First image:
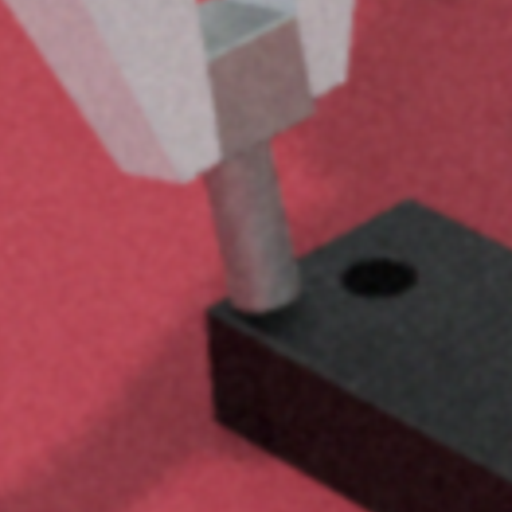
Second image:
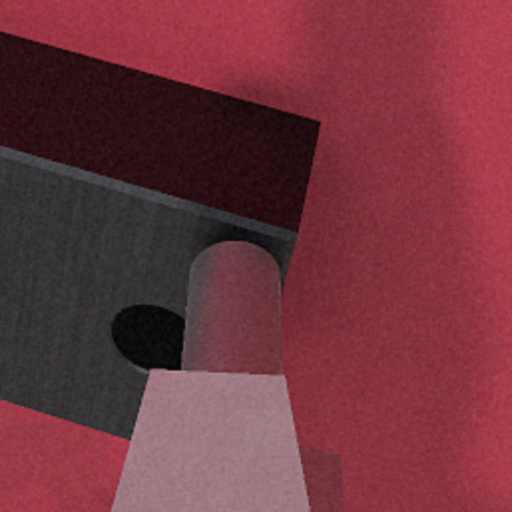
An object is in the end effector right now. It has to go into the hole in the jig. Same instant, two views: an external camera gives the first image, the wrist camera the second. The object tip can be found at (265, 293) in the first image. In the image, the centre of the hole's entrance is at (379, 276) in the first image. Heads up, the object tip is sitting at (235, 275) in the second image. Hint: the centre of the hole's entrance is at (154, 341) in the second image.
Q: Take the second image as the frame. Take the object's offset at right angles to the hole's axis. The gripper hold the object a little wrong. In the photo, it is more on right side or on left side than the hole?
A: Right side
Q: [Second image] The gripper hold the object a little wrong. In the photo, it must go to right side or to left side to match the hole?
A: Left side
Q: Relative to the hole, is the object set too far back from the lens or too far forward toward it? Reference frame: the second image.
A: Too far forward toward the lens, 14.1 mm.
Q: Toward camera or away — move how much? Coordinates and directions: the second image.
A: 14.1 mm away from the camera.
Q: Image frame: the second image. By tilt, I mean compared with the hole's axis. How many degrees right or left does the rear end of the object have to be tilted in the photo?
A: 10° left.
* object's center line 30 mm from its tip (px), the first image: (219, 80)
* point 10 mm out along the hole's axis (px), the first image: (376, 211)
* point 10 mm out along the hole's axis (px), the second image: (126, 423)
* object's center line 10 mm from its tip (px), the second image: (231, 360)
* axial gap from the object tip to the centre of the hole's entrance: 1.0 mm
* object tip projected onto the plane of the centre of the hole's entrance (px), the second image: (236, 268)
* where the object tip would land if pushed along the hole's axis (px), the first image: (266, 300)
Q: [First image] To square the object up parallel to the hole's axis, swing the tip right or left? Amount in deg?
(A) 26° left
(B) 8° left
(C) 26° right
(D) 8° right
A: B
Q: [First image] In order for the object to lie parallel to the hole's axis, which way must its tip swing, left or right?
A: left
